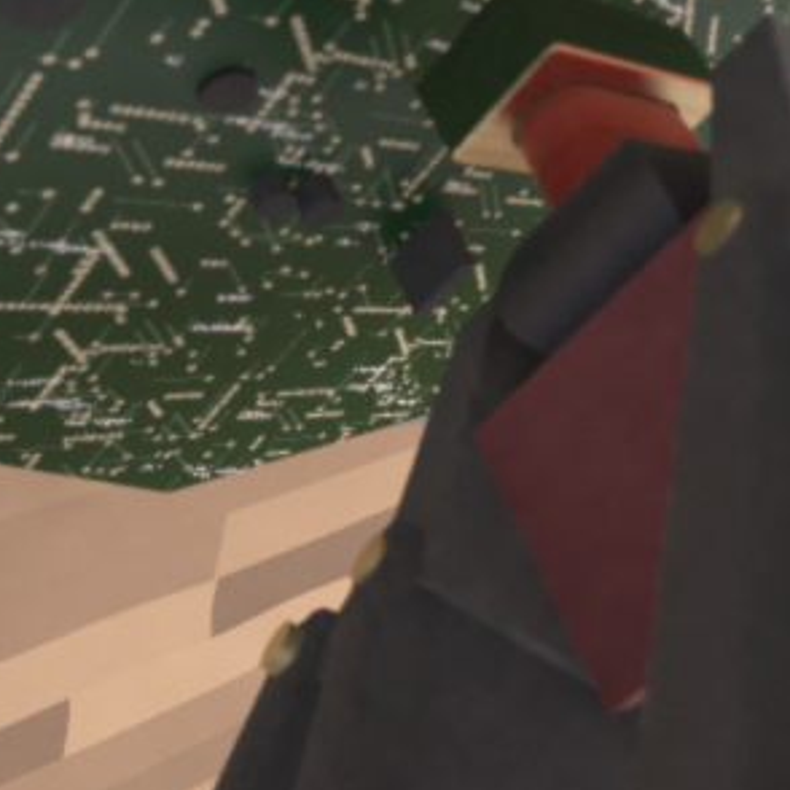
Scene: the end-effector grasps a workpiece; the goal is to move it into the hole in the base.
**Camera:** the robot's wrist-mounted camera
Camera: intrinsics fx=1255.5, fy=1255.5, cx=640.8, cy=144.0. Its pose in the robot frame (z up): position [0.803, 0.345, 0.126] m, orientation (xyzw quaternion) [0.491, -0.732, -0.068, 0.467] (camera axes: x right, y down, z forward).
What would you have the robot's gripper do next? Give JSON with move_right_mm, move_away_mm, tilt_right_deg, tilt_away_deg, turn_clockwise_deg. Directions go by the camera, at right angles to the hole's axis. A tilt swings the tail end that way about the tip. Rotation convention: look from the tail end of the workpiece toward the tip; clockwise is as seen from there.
{"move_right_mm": 0.0, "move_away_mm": 0.0, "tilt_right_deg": 0, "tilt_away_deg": 0, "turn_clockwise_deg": 0}

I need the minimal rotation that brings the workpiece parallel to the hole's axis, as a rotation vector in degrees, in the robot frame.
[0, 0, 0]

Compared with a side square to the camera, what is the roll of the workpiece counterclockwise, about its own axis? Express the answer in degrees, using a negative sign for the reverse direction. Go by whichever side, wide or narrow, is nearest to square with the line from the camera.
+28

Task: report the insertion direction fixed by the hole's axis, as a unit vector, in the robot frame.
[0.17, -0.18, -0.97]
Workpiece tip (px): x=600, y=126
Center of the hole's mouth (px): x=599, y=125
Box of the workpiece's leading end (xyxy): [518, 86, 674, 161]
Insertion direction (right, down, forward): [-0.47, -0.75, 0.47]
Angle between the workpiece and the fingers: 42 deg
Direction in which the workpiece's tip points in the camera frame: [-0.47, -0.75, 0.47]

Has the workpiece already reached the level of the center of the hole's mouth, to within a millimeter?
Yes
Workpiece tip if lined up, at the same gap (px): x=600, y=126
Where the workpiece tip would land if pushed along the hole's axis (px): x=599, y=125
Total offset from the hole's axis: 0.0000 m
